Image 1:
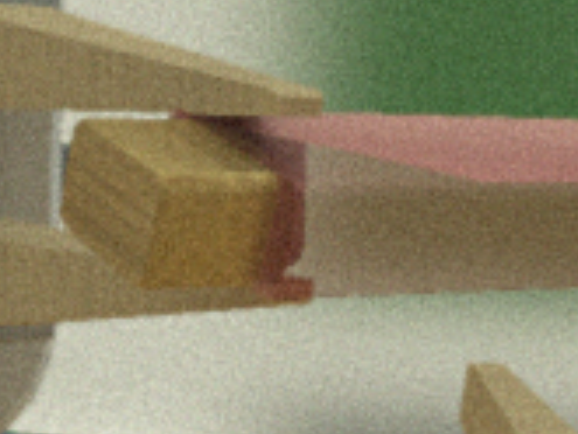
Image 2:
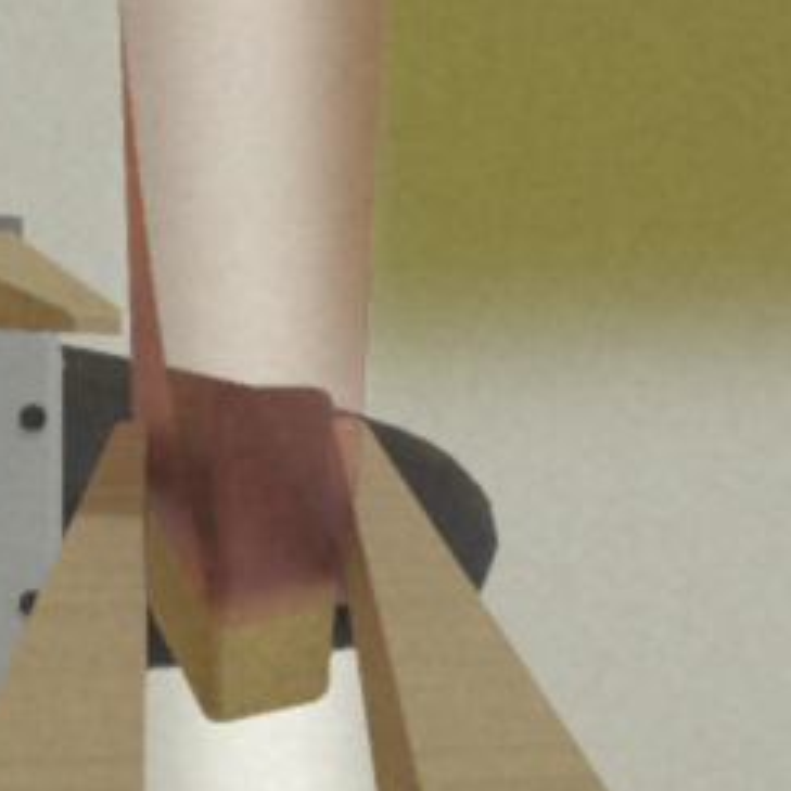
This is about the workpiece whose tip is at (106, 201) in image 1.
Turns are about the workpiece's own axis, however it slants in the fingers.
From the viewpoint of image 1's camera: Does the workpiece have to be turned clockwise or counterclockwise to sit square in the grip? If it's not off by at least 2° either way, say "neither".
counterclockwise
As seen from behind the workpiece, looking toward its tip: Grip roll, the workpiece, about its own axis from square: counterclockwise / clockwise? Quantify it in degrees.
counterclockwise, 17°
